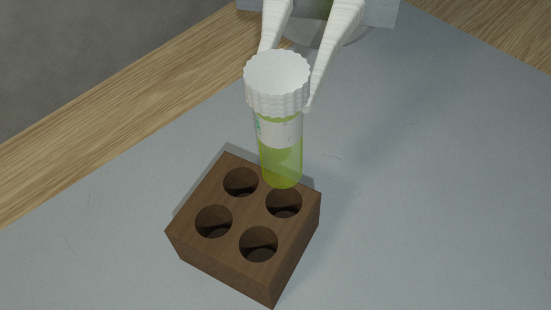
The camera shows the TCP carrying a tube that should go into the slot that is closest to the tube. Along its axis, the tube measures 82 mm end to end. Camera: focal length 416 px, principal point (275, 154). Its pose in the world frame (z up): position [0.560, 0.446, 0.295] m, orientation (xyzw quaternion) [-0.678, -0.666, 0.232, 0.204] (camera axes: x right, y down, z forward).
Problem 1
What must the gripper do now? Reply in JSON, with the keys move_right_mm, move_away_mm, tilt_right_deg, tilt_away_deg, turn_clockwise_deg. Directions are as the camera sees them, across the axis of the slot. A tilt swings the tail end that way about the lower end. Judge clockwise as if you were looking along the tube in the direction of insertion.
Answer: {"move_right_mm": 0.1, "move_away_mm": 0.3, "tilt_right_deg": 0, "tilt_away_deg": 0, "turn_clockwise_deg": 0}
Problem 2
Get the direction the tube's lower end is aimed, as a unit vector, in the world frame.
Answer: [0.00, 0.00, -1.00]
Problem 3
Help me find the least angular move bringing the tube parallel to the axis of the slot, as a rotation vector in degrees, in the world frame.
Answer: [0, 0, 0]
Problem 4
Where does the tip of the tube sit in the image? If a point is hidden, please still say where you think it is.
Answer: (282, 172)
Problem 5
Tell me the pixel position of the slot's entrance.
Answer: (283, 201)
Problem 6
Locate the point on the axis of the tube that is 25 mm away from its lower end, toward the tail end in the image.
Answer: (280, 147)
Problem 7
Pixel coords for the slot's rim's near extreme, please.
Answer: (284, 218)
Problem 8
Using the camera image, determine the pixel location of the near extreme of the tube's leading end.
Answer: (283, 188)
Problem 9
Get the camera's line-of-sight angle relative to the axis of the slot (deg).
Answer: 30
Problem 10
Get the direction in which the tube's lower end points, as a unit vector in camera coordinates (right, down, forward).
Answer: [0.04, 0.59, 0.81]
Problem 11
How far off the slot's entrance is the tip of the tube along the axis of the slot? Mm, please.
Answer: 35.8 mm
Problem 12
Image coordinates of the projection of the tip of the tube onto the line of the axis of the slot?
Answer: (282, 172)
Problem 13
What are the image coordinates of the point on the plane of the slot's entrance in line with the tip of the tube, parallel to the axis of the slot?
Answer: (283, 202)
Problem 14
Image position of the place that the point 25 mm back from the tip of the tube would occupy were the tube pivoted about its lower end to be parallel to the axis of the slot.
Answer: (280, 147)
